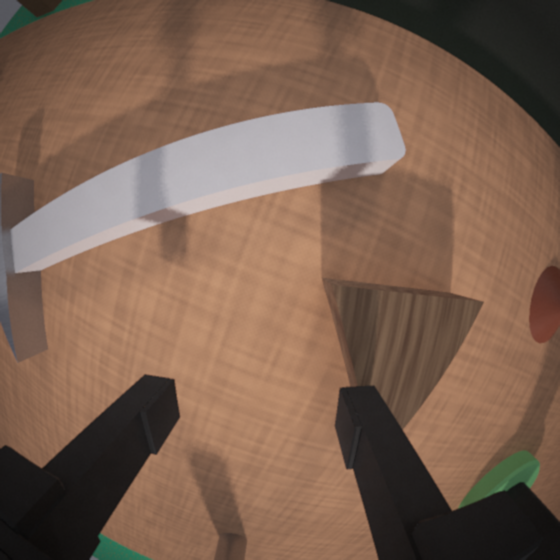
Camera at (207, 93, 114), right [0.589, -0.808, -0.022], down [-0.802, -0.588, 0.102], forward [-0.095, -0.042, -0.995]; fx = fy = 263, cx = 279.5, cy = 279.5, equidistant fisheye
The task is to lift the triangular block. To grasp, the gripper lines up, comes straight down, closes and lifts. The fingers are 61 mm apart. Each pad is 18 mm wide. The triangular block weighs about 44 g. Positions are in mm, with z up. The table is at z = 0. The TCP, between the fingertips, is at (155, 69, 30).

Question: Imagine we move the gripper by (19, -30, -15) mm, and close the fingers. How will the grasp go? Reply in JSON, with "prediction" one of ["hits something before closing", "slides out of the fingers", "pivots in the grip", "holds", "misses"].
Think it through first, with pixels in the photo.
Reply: Open fingertips: (269, 391) and (404, 387)
Their height above the table: 16 mm
Way in: a finger hits the triangular block at (416, 397).
Answer: {"prediction": "hits something before closing"}

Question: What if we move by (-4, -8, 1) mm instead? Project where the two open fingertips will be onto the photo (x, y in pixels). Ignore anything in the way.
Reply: (189, 418) and (345, 425)

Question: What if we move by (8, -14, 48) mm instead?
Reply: (174, 503) and (426, 499)

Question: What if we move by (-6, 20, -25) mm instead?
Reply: (158, 355) and (285, 365)

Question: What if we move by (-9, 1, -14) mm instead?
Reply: (178, 393) and (315, 402)

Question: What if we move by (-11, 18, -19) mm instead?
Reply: (152, 369) and (281, 380)
